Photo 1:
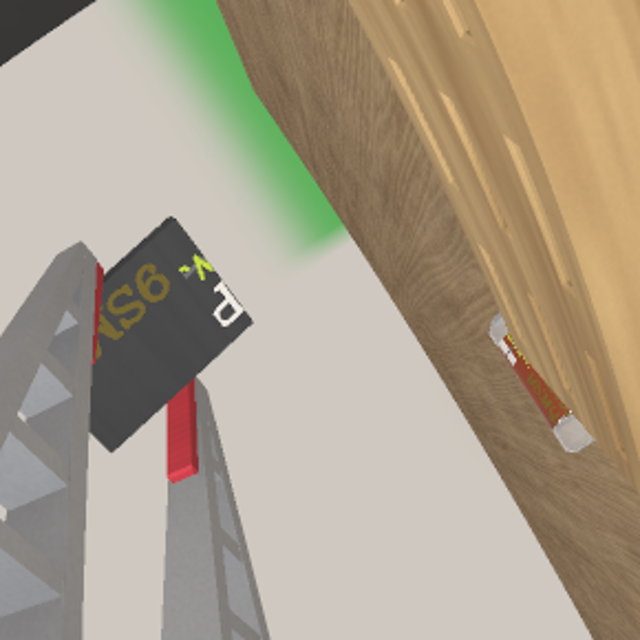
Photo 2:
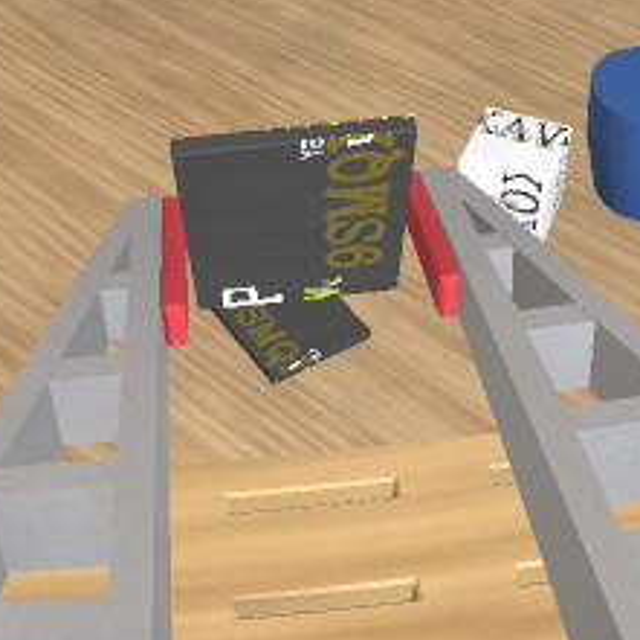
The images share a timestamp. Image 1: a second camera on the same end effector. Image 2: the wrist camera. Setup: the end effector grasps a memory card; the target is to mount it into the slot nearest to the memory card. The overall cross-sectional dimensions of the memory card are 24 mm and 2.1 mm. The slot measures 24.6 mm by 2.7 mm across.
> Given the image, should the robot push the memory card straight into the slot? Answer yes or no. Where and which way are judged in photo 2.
No. Tilt the memory card's back end 17° further from the camera, pivoting on its leading end. Move the memory card 1.5 mm to the right. Then guide it straight in.
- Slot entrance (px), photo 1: (425, 126)
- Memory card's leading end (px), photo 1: (213, 270)
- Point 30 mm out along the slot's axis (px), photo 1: (268, 228)
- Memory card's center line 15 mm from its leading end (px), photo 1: (144, 334)
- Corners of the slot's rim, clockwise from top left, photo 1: (390, 61), (397, 65), (457, 188), (450, 182)
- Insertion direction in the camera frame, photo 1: [0.83, -0.54, -0.13]
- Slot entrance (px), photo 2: (312, 495)
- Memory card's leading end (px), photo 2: (297, 293)
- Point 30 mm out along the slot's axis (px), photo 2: (310, 357)
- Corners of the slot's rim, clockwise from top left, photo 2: (227, 496), (393, 479), (396, 494), (228, 511)
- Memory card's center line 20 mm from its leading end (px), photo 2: (295, 201)
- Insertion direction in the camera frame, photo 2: [0.04, 0.76, 0.64]
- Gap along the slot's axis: 40.9 mm
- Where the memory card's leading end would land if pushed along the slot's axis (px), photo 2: (302, 493)
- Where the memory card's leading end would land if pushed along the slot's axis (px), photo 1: (427, 132)
